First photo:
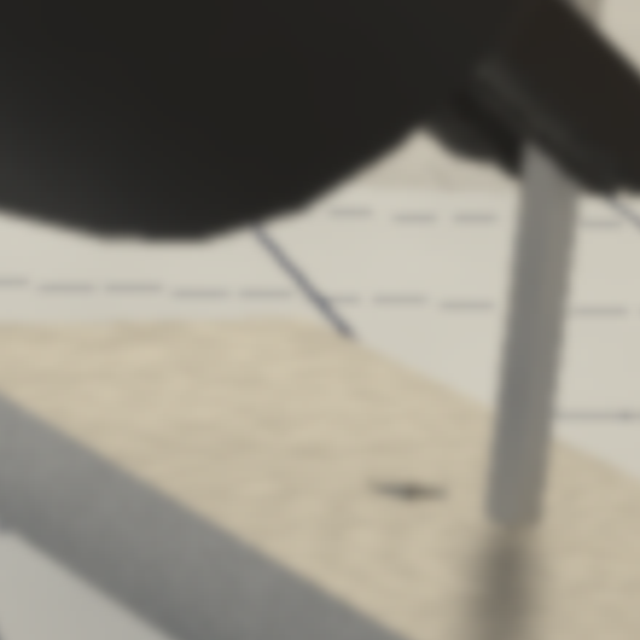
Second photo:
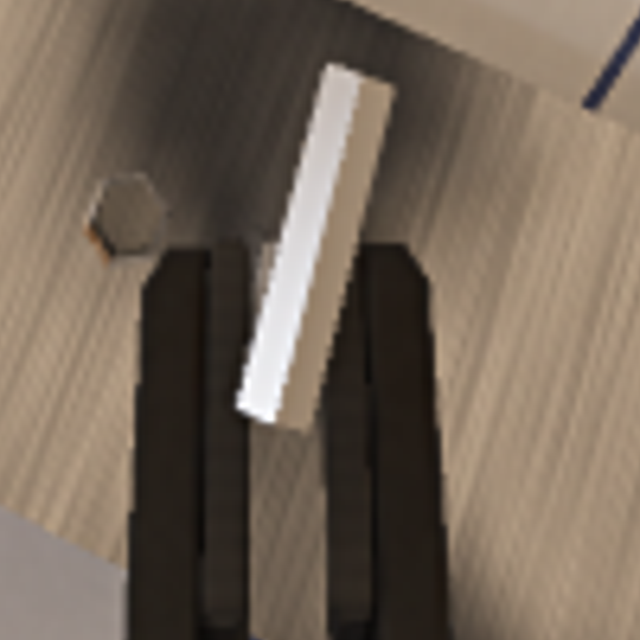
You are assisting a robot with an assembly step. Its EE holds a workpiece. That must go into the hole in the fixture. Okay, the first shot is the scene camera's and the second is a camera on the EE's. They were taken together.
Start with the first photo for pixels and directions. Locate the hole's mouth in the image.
(407,488)
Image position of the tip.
(511,519)
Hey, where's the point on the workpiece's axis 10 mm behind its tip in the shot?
(531,351)
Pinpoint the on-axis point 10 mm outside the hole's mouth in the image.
(425,325)
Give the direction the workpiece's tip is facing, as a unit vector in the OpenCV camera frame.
[-0.07, 0.92, 0.38]
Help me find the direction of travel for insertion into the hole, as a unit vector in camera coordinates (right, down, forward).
[-0.07, 0.92, 0.38]
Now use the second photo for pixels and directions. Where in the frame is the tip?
(285,270)
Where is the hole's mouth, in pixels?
(126,220)
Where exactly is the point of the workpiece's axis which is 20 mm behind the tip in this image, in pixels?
(286,318)
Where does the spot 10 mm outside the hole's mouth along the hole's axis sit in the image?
(113,237)
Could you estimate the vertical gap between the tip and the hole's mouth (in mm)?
1
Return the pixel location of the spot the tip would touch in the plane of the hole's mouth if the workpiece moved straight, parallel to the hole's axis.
(285,269)
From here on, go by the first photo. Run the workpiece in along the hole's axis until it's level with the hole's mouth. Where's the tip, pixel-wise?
(510,531)
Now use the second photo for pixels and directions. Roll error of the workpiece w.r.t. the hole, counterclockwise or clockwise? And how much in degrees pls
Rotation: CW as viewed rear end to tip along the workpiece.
5° counterclockwise
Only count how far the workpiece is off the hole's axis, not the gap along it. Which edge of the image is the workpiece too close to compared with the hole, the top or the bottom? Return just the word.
bottom
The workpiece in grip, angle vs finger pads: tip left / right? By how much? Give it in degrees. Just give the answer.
0°
